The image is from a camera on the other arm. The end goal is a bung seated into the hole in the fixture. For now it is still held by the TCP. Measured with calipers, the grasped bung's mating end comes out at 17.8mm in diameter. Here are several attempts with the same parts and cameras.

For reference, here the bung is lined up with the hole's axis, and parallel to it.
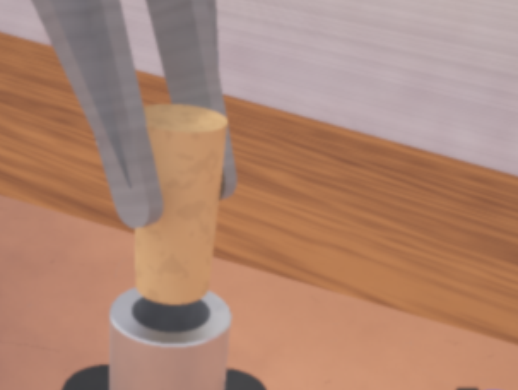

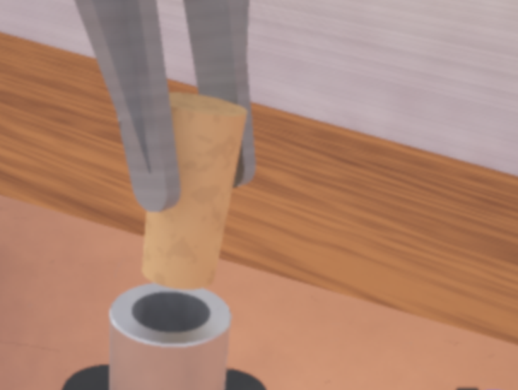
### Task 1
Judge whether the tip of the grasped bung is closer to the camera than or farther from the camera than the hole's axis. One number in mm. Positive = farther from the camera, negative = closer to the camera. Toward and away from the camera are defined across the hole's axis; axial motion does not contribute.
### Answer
2.3
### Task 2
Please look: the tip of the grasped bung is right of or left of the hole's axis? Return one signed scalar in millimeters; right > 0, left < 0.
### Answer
1.2
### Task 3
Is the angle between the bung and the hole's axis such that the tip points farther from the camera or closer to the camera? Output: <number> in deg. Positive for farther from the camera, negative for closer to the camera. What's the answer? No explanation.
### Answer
-4
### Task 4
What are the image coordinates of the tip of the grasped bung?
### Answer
(178, 273)
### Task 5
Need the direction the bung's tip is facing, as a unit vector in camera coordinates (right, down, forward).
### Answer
[-0.18, 0.89, 0.42]
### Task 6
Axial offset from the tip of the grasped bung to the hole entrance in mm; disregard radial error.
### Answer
8.7 mm

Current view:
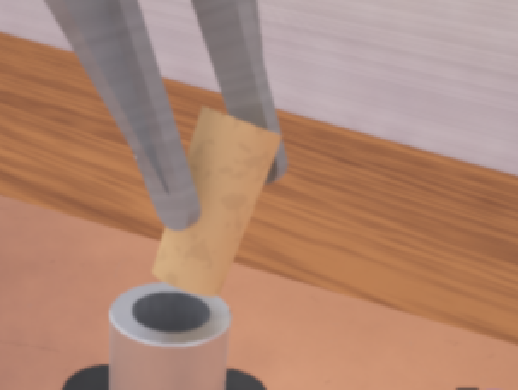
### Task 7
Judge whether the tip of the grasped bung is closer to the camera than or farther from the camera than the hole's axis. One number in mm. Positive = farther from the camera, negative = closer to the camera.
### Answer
3.6
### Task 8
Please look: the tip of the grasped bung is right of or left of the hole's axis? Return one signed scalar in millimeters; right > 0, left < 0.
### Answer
3.1
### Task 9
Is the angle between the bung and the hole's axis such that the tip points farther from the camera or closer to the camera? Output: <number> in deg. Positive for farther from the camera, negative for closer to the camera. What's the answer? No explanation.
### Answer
-15
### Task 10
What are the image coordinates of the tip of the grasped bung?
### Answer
(186, 282)
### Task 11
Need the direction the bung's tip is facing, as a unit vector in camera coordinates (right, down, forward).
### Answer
[-0.35, 0.91, 0.21]
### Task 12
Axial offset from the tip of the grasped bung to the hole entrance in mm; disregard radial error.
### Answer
5.9 mm

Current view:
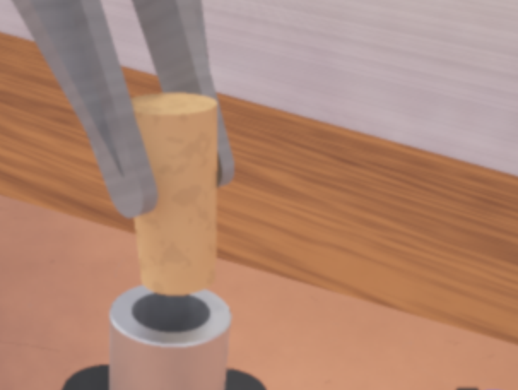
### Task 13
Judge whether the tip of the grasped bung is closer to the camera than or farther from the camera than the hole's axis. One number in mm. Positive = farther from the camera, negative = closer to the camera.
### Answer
-1.2
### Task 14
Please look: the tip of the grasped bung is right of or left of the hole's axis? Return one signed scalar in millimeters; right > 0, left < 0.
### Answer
1.3
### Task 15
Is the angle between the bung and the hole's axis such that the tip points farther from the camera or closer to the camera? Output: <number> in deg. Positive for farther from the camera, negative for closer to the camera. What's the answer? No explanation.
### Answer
-3
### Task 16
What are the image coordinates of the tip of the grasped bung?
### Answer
(178, 278)
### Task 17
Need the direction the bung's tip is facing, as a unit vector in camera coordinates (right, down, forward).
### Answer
[-0.01, 0.89, 0.46]
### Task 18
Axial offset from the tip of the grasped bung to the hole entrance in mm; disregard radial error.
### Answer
9.5 mm

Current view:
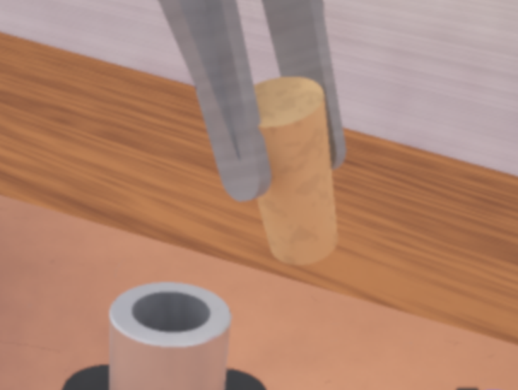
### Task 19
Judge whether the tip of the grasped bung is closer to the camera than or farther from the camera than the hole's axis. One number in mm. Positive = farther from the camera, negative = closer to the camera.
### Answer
15.4
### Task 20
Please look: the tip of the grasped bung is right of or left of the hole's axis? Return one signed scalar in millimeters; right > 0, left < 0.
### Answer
29.5
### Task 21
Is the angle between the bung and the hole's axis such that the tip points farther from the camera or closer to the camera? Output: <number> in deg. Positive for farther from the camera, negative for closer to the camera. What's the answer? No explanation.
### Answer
17
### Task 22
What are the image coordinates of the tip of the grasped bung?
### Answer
(303, 241)
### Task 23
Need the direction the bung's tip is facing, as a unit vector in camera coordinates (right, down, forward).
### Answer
[0.17, 0.69, 0.70]
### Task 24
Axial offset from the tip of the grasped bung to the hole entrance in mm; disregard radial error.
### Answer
14.0 mm

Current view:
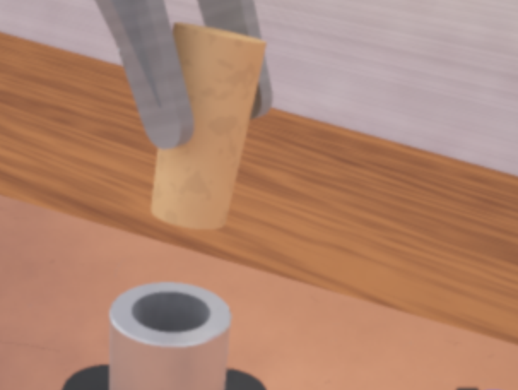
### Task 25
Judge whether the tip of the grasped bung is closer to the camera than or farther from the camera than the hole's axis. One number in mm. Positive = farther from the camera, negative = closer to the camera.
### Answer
2.8
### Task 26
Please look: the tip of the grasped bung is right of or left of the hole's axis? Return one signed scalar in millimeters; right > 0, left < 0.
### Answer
2.7
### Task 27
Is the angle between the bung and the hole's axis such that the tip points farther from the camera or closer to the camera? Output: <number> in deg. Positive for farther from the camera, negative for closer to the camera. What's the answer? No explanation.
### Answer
-7
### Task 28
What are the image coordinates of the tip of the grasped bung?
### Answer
(188, 216)
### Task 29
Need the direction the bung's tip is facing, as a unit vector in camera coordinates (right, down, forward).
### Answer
[-0.21, 0.90, 0.38]
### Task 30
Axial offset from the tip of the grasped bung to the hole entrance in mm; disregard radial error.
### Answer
23.0 mm

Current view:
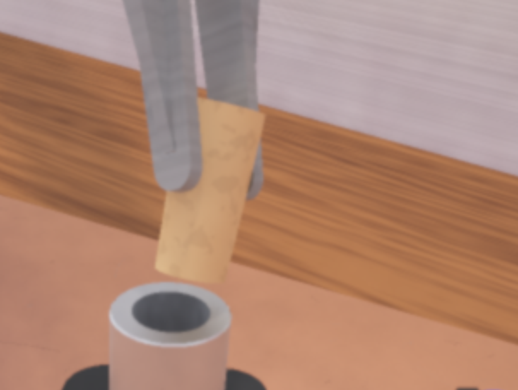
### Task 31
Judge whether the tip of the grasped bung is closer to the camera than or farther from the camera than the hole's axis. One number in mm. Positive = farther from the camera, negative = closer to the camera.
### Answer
4.2
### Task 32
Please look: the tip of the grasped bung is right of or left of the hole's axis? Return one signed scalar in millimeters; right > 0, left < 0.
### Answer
3.9
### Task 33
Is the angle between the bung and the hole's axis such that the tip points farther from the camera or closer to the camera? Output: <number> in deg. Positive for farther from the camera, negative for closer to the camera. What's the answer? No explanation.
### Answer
-19
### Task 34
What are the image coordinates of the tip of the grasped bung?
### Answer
(190, 274)
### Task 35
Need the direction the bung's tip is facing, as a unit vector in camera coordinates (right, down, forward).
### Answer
[-0.21, 0.96, 0.17]
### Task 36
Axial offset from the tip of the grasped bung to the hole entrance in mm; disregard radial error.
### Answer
7.7 mm

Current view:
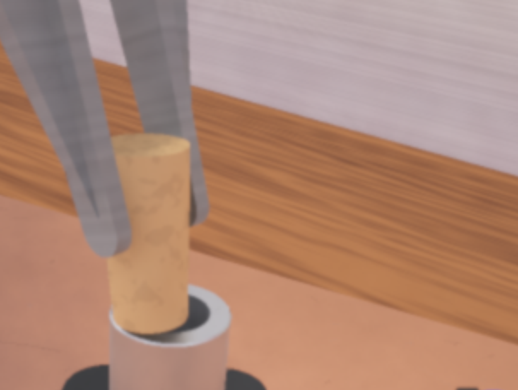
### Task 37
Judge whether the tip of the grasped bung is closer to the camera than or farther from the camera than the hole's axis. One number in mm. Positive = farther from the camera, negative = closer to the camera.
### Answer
-4.5
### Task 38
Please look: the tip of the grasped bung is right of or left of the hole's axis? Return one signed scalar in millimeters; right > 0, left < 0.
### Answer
-4.6
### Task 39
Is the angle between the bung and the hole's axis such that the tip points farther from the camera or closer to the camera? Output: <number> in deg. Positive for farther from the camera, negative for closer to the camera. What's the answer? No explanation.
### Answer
-4
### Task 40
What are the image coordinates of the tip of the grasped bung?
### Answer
(150, 315)
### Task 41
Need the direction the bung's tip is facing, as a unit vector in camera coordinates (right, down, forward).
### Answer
[-0.03, 0.90, 0.43]
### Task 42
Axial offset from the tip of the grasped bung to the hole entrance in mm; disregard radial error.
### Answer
1.3 mm
